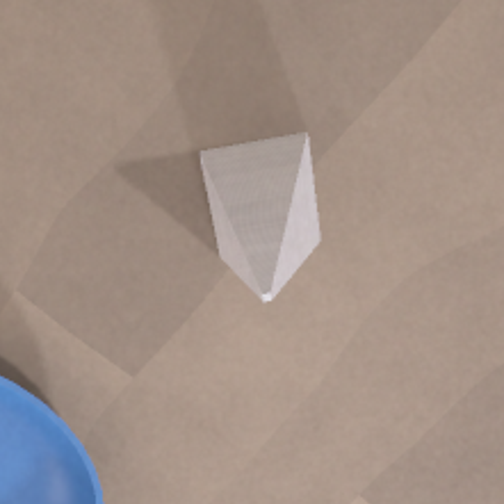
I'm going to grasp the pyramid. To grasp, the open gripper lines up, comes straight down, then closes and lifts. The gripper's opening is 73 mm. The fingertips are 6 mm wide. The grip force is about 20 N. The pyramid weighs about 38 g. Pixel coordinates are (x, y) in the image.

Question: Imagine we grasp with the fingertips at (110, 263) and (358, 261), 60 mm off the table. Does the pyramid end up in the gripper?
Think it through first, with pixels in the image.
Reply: Way in: clear.
The fingers overlap it by 25 mm from their tips.
Width at the pads: 13 mm
Once gripped, the pads press on it about 15° from head-on.
Weight: about 38 g
Center of mass: (263, 219), 0 mm horizontally from the middle of where it's gripped
The pads can hold that.
Answer: Yes
